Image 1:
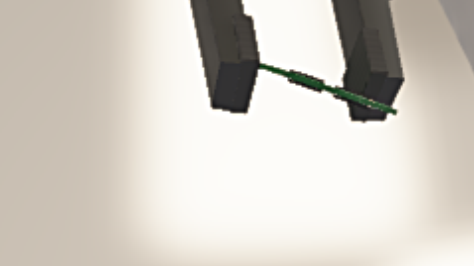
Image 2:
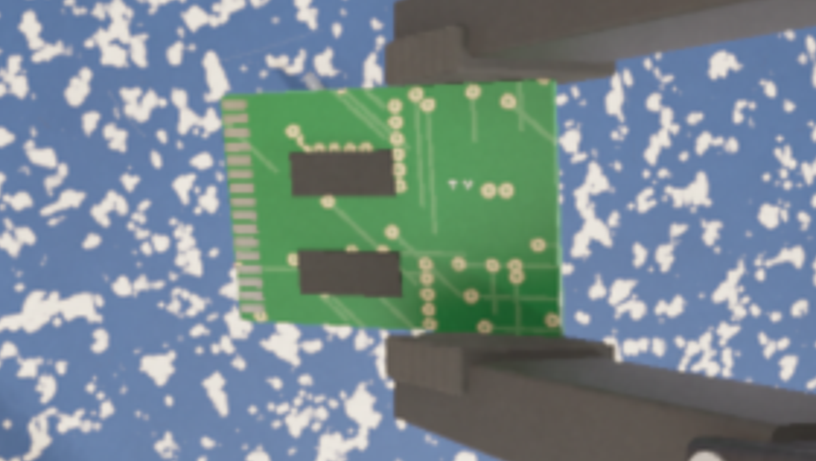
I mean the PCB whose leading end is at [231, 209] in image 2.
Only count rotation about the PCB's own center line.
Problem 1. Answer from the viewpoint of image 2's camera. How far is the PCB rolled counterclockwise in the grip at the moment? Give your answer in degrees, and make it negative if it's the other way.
13

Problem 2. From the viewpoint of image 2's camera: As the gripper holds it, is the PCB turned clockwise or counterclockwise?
counterclockwise

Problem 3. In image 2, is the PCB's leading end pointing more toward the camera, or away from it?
away

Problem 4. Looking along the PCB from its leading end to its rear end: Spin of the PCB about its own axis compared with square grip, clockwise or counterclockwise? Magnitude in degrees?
clockwise, 13°
